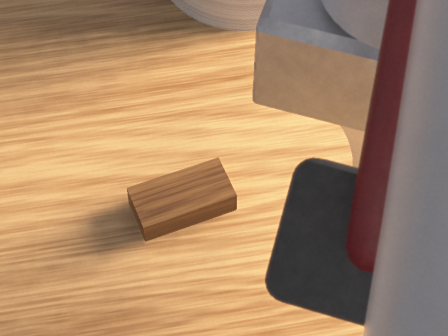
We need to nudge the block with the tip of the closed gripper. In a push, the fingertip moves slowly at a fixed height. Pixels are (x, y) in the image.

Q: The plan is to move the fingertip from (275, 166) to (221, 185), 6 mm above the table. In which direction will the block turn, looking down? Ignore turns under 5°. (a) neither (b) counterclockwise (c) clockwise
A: a

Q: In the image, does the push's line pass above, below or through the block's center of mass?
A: Through it

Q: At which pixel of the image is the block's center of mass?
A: (182, 199)

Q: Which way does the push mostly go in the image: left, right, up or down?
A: left
